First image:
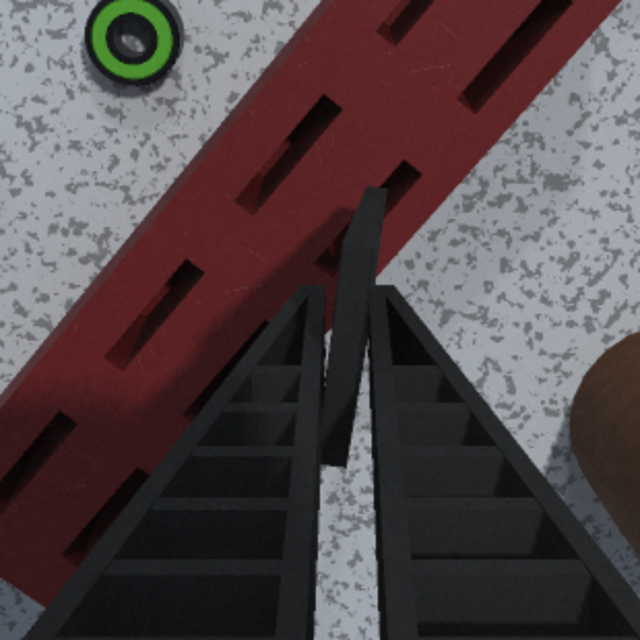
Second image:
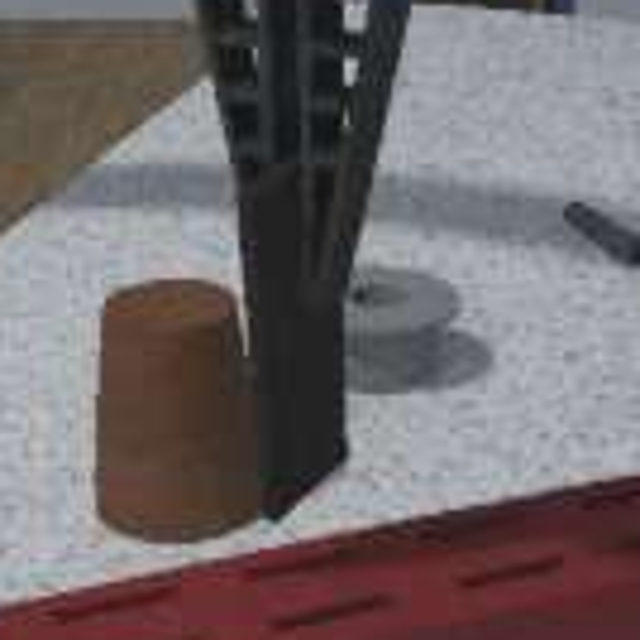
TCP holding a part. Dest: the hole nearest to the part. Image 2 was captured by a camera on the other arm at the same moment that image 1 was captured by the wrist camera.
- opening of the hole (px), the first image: (367, 219)
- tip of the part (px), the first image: (367, 259)
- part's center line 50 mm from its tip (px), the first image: (353, 318)
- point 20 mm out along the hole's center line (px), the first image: (369, 254)
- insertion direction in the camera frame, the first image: [0.00, -0.29, 0.96]
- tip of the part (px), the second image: (306, 488)
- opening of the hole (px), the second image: (301, 564)
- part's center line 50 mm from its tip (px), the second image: (293, 273)
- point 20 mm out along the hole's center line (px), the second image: (300, 478)
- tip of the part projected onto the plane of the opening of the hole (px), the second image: (306, 559)
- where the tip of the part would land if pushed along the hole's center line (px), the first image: (366, 230)
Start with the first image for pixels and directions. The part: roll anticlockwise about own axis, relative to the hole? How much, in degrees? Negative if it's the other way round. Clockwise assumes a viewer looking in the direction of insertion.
+33
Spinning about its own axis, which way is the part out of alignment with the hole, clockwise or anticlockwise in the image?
It's out anticlockwise.
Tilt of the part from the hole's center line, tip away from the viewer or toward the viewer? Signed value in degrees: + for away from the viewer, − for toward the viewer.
+10
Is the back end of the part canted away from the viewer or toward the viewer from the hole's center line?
toward
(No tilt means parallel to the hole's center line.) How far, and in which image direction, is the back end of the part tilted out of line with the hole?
2° to the left
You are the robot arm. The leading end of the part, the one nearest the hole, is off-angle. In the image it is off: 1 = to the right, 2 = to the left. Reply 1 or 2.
1
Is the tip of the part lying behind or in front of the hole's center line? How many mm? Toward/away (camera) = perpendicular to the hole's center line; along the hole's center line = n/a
behind, 2.0 mm
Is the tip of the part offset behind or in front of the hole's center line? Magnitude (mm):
behind, 2.0 mm
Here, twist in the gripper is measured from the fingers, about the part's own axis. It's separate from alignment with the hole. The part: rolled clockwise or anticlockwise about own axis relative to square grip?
clockwise
